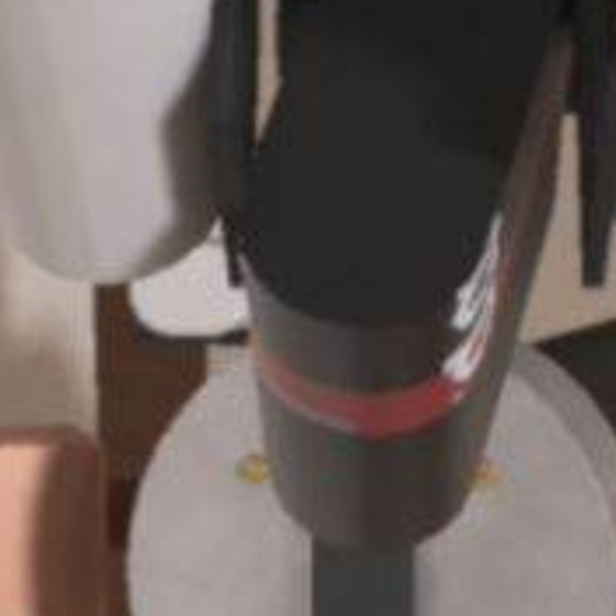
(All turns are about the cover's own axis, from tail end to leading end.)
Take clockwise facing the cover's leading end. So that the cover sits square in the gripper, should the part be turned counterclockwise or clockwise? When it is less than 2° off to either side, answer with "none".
clockwise
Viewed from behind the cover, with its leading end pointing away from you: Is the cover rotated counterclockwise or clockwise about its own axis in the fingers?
clockwise
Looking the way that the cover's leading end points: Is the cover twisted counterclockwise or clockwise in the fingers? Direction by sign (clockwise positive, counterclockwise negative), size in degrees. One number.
16
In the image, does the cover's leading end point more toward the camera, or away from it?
away
